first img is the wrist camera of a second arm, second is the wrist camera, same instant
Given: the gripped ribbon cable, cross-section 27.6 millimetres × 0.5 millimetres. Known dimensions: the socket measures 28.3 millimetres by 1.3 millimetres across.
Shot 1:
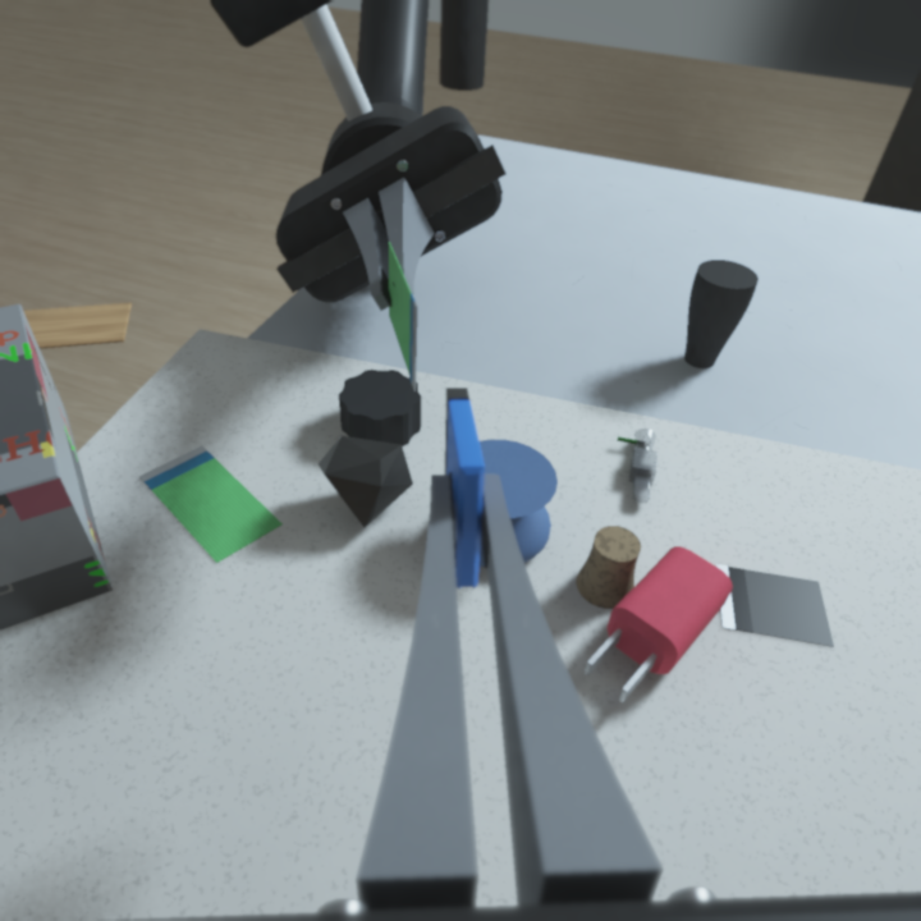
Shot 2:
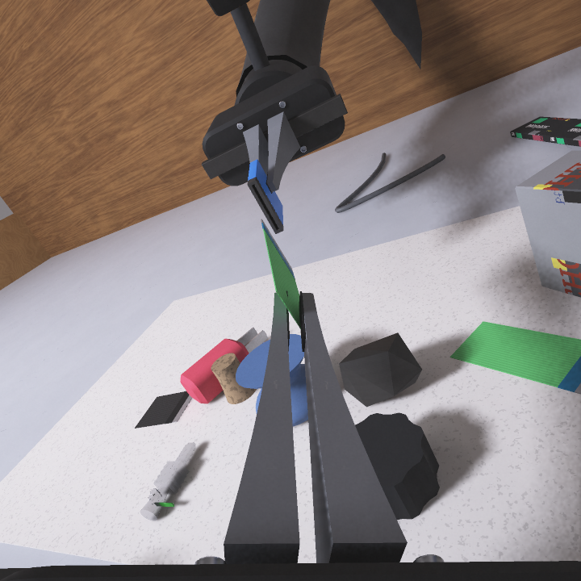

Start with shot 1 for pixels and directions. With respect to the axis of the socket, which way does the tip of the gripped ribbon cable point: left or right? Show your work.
Tip at (415, 350)
50 mm back along its center line: (392, 288)
If it were straight, that would be at (409, 289)
The difference has a component of 16.8 px left
At about 2.83 px/mm, that's 16.8 / 2.83 = 5.9 mm
Its tail end leans asin(5.9 / 50) = 7° that way, so its tip points right
=> right

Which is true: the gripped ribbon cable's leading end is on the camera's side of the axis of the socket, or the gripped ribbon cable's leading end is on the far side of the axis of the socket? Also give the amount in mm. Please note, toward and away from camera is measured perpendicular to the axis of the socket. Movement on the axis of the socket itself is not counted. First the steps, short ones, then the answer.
Shot 1: tip at (415, 350), socket at (455, 446)
Shot 2: tip at (277, 244), socket at (266, 208)
Let g be the gap along the axis, d the offset away from shot 1's camera, and s the offset to the right in shot 1
s ≈ -7.0 mm
In shot 1 it looks 30.0 mm out along the axis: 0.55 g - 0.84 d - 0.03 s = 30.0
In shot 2 it looks 15.3 mm out along the axis: 0.41 g + 0.84 d + 0.35 s = 15.3
Solving: g = 49.5 mm, d = -3.0 mm
=> 3.0 mm to the camera's side

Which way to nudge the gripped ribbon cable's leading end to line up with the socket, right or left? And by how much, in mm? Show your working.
Tip at (415, 350), socket at (455, 446)
Gap along the axis ≈ 49.5 mm
Pushed straight in, it lands at (424, 438)
Its miss has a component of 29.1 px left
Scale that way ≈ 4.13 px/mm
Offset = 29.1 / 4.13 = 7.0 mm
=> 7.0 mm right

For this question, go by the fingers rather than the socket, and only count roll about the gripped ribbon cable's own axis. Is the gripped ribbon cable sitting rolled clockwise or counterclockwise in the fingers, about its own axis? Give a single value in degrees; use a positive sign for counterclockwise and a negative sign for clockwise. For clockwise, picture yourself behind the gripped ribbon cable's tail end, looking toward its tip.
+30

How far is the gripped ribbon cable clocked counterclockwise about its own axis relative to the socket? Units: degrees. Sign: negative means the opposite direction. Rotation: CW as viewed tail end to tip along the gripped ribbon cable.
+1

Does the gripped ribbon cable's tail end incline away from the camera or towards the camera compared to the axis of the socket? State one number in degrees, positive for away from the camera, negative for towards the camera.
-2

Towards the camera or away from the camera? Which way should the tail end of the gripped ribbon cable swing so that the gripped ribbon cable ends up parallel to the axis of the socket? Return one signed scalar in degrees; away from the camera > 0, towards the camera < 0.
+2
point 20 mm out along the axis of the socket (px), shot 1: (448, 405)
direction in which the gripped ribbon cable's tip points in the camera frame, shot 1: [0.21, 0.56, -0.80]
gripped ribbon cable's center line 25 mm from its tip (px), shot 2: (284, 272)
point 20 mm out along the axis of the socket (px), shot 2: (265, 225)
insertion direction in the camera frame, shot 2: [-0.03, -0.57, 0.82]
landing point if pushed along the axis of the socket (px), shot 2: (276, 198)

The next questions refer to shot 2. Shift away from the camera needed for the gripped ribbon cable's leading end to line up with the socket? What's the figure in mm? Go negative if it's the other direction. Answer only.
+5.5

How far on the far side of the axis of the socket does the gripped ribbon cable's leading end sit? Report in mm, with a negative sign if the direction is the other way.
-5.5
